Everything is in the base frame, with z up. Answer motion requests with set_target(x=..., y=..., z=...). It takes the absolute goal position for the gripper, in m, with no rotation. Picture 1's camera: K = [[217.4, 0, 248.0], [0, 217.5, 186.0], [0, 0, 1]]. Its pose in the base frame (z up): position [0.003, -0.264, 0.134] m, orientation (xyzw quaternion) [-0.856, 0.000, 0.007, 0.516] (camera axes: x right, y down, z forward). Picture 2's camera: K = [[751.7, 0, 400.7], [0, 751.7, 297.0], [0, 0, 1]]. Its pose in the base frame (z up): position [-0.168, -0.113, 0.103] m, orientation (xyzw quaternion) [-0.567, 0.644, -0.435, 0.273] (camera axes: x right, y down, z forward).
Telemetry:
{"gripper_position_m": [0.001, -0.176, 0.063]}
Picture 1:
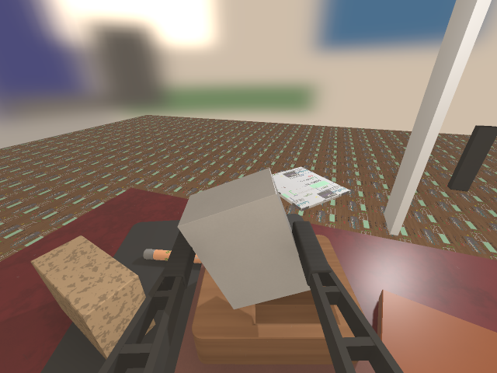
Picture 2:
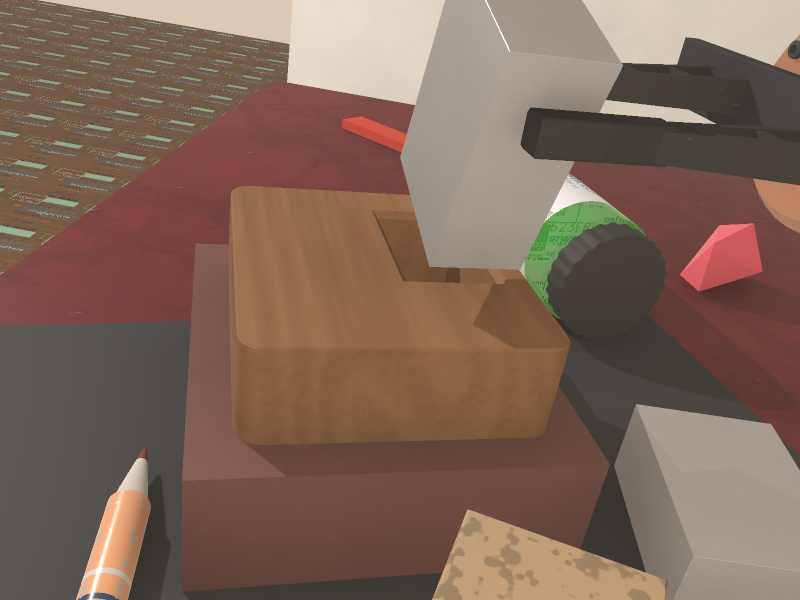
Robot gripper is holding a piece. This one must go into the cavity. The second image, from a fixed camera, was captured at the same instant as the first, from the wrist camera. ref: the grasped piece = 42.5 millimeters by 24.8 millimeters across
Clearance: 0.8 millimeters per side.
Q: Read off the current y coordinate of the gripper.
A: -0.176 m
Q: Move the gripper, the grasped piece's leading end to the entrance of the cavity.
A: set_target(x=0.015, y=-0.176, z=0.046)
